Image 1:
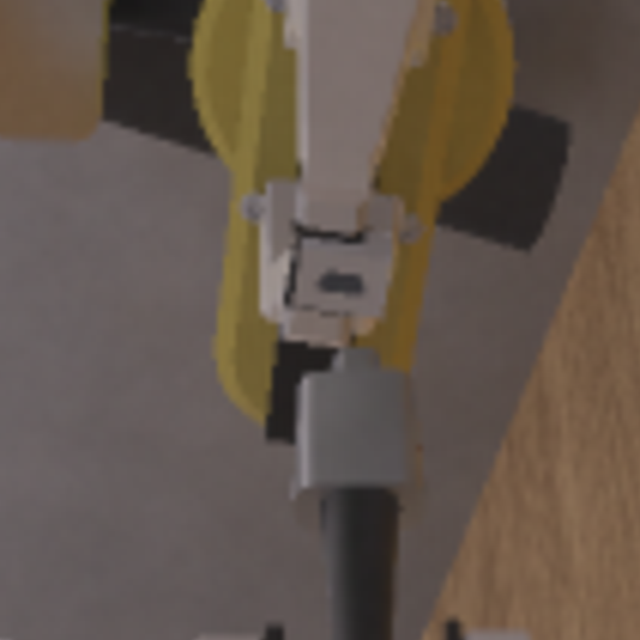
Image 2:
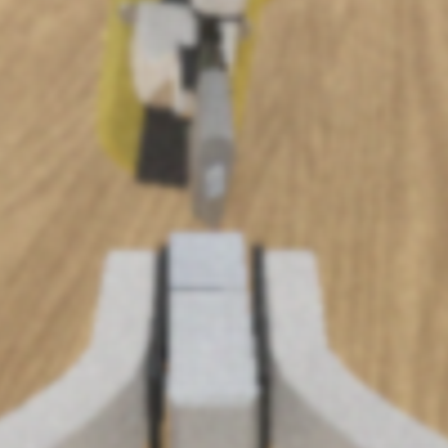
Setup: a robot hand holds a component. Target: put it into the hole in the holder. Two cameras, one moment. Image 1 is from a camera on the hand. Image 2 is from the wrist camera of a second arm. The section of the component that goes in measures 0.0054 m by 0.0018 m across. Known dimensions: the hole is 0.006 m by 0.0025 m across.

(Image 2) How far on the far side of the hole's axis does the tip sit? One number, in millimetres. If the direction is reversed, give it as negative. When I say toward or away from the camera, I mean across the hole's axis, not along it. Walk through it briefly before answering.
Image 2: tip at [213, 212], hole at [206, 279]
Image 1: tip at [356, 355], hole at [341, 283]
Let g be the gap along the axis, d the offset away from image 2's camera, and s the offset to the right in image 2
s ≈ 1.1 mm
In image 2 it looks 7.7 mm out along the axis: 0.49 g - 0.87 d + 0.01 s = 7.7
In image 1 it looks 2.4 mm across the axis (right is positive): 1.0 d - 0.07 s = 2.4
Solving: g = 20.1 mm, d = 2.5 mm
=> 2.5

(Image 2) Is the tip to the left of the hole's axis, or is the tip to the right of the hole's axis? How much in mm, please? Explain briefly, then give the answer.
Tip at [213, 212], hole at [206, 279]
Gap along the axis ≈ 19.9 mm
Pushed straight in, it lands at [218, 299]
Its miss has a component of 10.8 px to the right
Scale that way ≈ 9.78 px/mm
Offset = 10.8 / 9.78 = 1.1 mm
=> 1.1 mm right

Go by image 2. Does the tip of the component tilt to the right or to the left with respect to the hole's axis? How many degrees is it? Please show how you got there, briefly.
Tip at [213, 212]
50 mm back along its center line: [209, 77]
If it were straight, that would be at [205, 66]
The difference has a component of 3.6 px to the right
At about 6.49 px/mm, that's 3.6 / 6.49 = 0.6 mm
Its back end leans asin(0.6 / 50) = 1° that way, so its tip points to the left
=> 1 degree left

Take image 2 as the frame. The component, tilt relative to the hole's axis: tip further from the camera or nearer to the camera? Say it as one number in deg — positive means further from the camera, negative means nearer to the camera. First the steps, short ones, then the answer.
Tip at [213, 212]
50 mm back along its center line: [209, 77]
If it were straight, that would be at [205, 66]
The difference has a component of 11.2 px further from the camera
At about 6.08 px/mm, that's 11.2 / 6.08 = 1.8 mm
Its back end leans asin(1.8 / 50) = 2° that way, so its tip points nearer to the camera
=> -2
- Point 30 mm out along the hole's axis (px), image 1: [331, 376]
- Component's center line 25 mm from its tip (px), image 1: [358, 454]
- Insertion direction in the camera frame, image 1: [0.03, -0.36, 0.93]
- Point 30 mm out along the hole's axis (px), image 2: [201, 158]
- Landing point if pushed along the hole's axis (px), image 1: [360, 296]

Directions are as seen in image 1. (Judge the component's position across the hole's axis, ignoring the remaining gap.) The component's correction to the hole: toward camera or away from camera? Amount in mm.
Toward camera, 1.3 mm.

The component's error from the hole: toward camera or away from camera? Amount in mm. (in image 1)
Away from camera, 1.3 mm.
